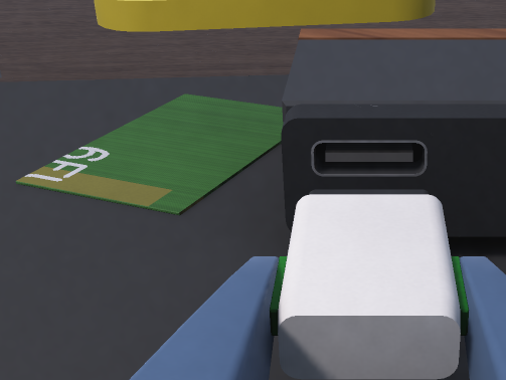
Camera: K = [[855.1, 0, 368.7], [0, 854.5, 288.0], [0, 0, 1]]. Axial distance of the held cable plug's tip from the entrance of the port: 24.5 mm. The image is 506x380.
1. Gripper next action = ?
It's lined up and straight, so slide it straight in.
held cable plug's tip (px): (369,205)
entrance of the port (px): (369,158)
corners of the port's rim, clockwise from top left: (313,142), (425,142), (423,174), (314,174)
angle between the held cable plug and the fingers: 0.0°
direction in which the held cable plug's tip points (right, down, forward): [0.00, -0.51, 0.86]
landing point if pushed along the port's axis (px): (369,158)
